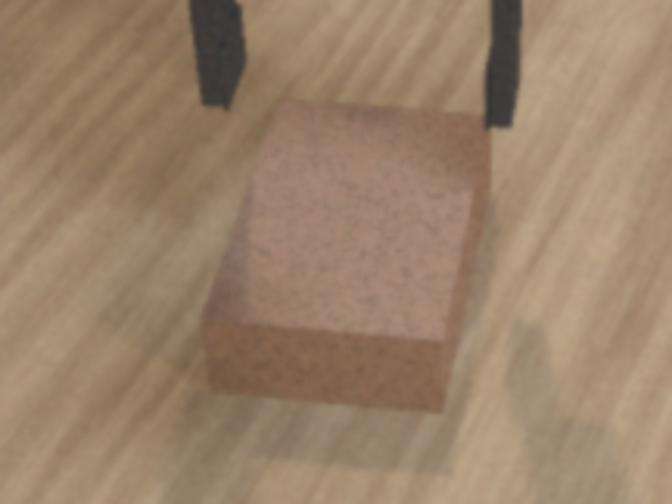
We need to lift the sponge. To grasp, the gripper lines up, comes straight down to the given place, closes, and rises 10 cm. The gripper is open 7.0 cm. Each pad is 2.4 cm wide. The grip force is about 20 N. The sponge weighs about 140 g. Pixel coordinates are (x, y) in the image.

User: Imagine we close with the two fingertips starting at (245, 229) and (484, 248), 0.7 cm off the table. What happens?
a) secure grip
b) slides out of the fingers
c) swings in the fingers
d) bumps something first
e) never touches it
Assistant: a
